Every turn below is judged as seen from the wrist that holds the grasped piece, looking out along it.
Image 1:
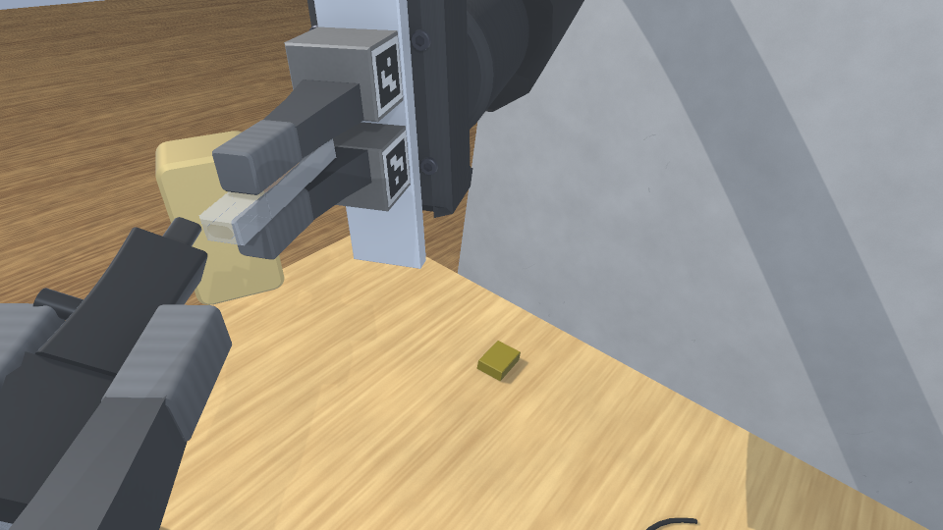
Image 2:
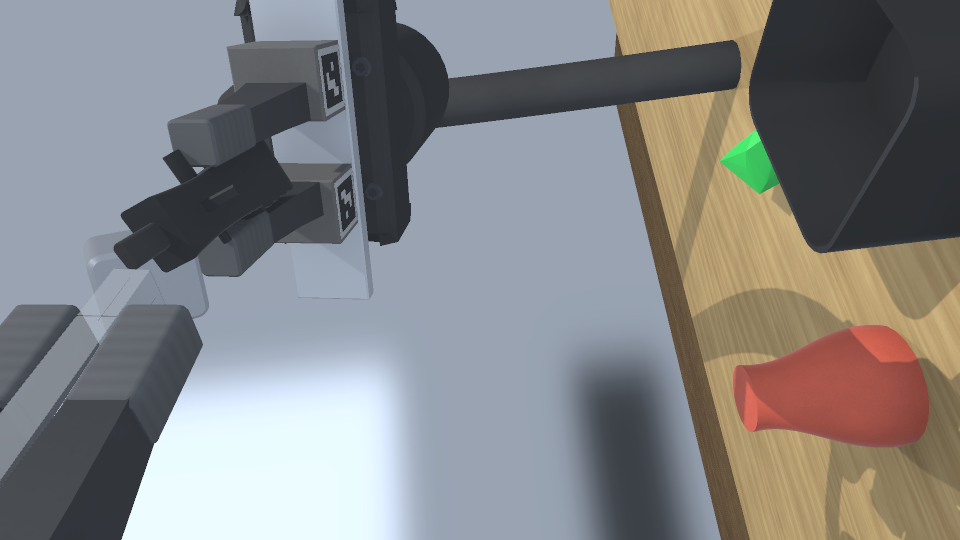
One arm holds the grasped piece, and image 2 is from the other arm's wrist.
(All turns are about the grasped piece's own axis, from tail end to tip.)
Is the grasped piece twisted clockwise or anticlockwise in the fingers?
Clockwise
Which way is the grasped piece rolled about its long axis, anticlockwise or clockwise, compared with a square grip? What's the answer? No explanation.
Clockwise
